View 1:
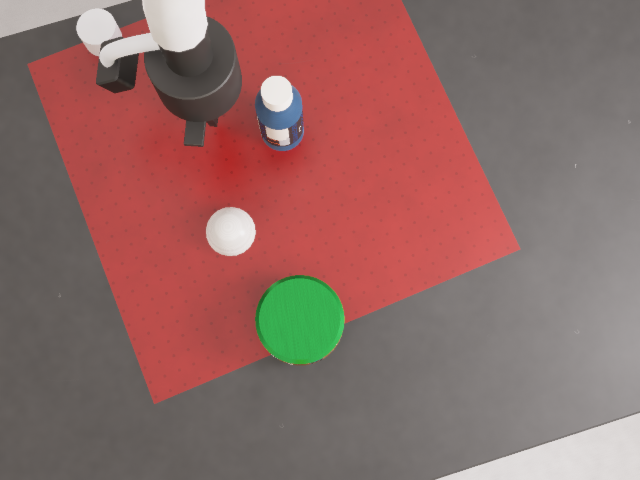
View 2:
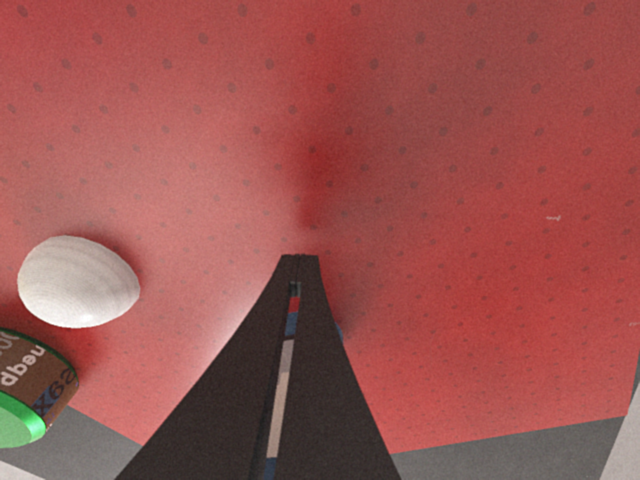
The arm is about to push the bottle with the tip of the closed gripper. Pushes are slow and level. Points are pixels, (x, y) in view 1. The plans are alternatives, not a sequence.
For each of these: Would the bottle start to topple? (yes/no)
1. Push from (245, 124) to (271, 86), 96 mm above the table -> yes
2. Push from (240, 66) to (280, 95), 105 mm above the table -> yes
